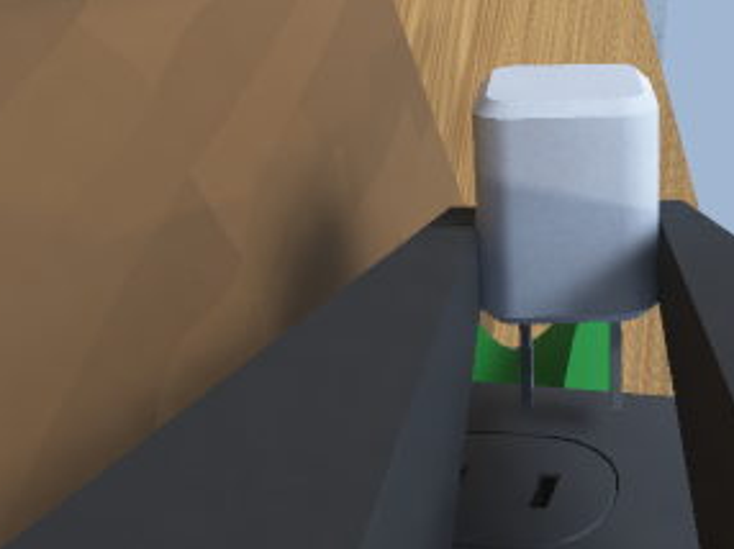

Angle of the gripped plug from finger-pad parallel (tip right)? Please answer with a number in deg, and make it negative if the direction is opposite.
0

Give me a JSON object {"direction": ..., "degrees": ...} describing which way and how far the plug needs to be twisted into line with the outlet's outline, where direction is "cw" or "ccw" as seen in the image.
{"direction": "cw", "degrees": 13}

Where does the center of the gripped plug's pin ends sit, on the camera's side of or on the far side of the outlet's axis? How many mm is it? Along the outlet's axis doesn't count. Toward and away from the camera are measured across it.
far side, 14.0 mm

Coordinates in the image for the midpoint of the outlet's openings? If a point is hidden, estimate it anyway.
(496, 485)

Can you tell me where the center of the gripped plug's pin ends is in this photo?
(572, 404)

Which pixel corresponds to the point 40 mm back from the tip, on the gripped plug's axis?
(566, 137)

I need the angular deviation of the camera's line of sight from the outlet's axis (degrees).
57 degrees

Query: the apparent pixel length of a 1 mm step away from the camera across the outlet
4.4

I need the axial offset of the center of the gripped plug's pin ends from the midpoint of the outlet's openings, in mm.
3.1 mm

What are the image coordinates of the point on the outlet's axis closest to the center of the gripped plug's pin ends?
(495, 464)

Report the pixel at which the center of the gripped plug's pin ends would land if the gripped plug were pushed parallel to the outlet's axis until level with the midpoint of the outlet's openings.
(572, 424)

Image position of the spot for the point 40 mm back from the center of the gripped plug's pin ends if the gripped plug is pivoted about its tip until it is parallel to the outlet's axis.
(566, 137)
